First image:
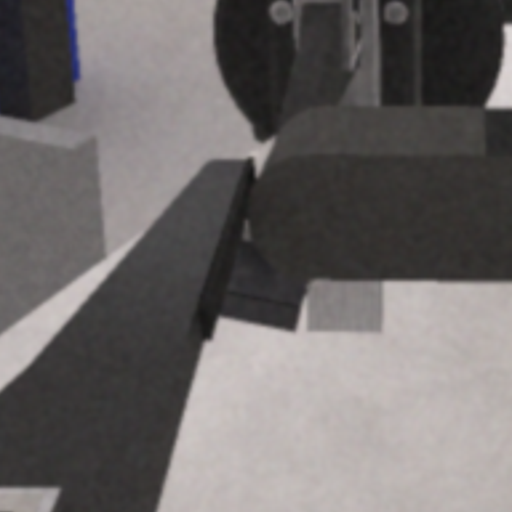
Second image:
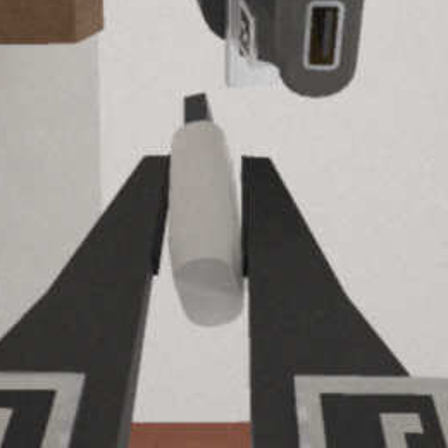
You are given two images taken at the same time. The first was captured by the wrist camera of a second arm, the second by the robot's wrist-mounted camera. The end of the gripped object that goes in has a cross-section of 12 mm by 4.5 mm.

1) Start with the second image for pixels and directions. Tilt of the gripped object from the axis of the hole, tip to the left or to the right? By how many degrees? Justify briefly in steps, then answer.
Tip at [201, 118]
30 mm back along its center line: [206, 225]
If it were straight, that would be at [191, 225]
The difference has a component of 14.3 px to the right
At about 6.32 px/mm, that's 14.3 / 6.32 = 2.3 mm
Its tail end leans asin(2.3 / 30) = 4° that way, so its tip points to the left
Final answer: Left, 4 degrees

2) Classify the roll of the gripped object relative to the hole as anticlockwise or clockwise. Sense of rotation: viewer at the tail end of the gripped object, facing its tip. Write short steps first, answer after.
Across its tip, its midline runs from [190, 120] to [212, 115]
Matched to the hole, that would run from [190, 118] to [212, 118]
So it's rolled about 13° anticlockwise
Final answer: Anticlockwise

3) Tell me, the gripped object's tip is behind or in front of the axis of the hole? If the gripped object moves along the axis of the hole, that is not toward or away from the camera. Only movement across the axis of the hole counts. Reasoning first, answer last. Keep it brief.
The second image: tip at [201, 118], hole at [323, 36]
The first image: tip at [254, 311], hole at [391, 155]
Let g be the gap along the axis, d the offset away from the second image's camera, and s the offset to the right in the second image
s ≈ -25.0 mm
In the second image it looks 9.2 mm out along the axis: 0.46 g + 0.86 d + 0.21 s = 9.2
In the first image it looks -14.2 mm across the axis (right is positive): -1.0 d - 0.09 s = -14.2
Solving: g = 0.7 mm, d = 16.4 mm
Final answer: Behind

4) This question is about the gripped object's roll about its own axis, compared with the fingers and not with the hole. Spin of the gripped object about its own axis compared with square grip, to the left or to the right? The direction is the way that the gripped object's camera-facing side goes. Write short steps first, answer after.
Across its tip, its midline runs from [190, 120] to [212, 115]
Square in the fingers, that would run from [190, 118] to [212, 118]
So it's rolled about 13° to the left
Final answer: Left

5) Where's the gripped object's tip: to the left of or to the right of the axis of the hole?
Left

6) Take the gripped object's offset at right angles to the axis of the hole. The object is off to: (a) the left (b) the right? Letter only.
a
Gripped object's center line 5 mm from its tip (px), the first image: [262, 288]
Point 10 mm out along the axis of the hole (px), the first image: [397, 124]
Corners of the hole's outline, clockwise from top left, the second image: [312, 5], [339, 5], [333, 65], [307, 64]
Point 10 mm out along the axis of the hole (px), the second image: [330, 61]
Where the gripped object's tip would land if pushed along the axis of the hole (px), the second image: [201, 117]
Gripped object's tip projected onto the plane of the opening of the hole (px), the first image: [254, 313]
